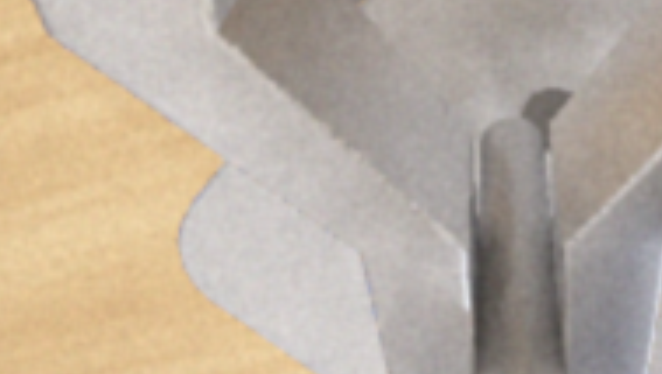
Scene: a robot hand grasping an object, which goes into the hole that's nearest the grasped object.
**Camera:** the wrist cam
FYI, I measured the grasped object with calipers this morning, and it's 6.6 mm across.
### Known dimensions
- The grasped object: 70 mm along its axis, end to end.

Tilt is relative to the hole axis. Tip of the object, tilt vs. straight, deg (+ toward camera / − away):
3°
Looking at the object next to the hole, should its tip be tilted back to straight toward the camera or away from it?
Its tip should be tilted back away from the camera.
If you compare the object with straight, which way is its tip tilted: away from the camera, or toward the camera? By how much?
Toward the camera, 3 degrees
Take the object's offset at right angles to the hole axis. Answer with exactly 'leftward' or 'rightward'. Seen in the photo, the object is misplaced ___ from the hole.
leftward
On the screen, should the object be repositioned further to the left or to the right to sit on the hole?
It should be repositioned further to the right.
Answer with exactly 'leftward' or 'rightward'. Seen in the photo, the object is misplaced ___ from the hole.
leftward
